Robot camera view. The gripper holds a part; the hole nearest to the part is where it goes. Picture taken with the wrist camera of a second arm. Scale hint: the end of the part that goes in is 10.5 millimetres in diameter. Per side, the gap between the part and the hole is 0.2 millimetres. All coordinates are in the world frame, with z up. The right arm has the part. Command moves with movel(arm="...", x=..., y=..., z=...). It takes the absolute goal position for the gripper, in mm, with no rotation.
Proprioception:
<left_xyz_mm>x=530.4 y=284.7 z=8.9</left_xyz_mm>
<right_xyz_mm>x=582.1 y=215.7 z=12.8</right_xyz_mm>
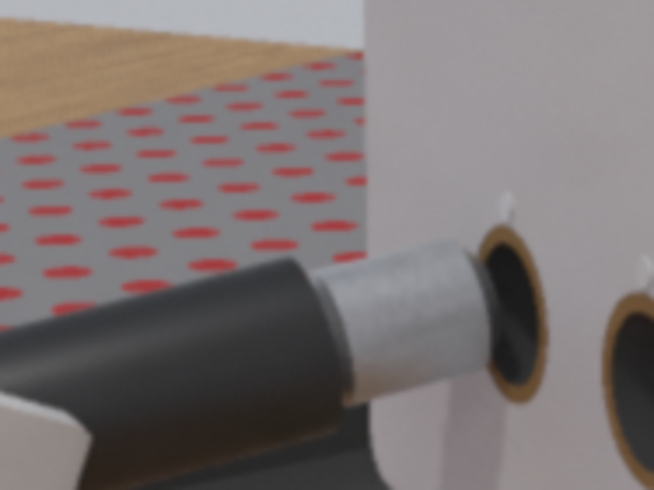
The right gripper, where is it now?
x=582.1 y=215.7 z=12.8
